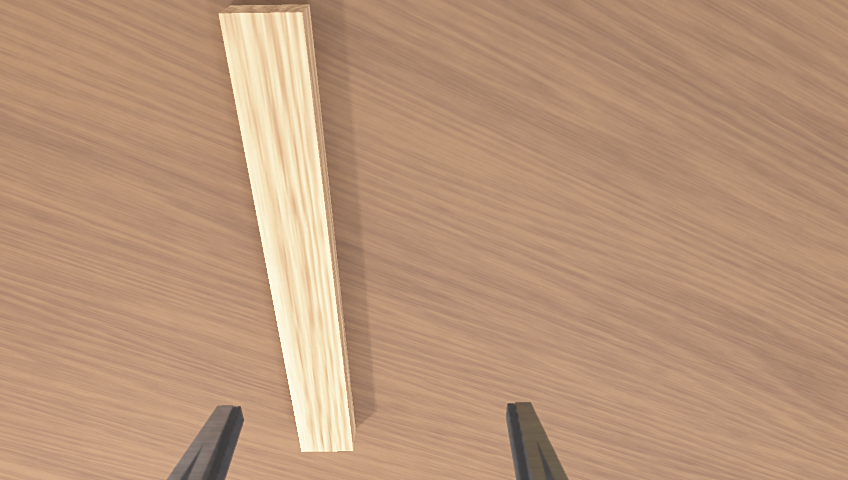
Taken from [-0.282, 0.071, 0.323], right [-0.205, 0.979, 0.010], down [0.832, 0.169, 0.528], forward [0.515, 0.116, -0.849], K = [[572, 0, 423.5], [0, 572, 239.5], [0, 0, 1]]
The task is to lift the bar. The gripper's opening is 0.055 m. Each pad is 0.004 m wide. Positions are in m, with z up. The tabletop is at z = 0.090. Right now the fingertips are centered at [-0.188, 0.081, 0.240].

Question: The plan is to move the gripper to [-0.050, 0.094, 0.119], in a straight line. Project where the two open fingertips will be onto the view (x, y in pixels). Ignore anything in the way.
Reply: [318, 411] and [424, 410]

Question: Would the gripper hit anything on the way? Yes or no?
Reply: No

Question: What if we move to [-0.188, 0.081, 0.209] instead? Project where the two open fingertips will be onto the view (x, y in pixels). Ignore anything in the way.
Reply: [275, 315] and [489, 313]

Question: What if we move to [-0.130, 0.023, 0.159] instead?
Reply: [133, 325] and [282, 324]

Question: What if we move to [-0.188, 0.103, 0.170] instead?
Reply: [371, 248] and [544, 246]

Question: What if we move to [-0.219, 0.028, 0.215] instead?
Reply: [20, 181] and [285, 179]

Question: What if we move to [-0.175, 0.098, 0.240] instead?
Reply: [319, 461] and [564, 458]

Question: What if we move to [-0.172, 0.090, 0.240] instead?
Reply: [282, 464] and [527, 462]

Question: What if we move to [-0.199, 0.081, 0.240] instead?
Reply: [245, 376] and [520, 373]
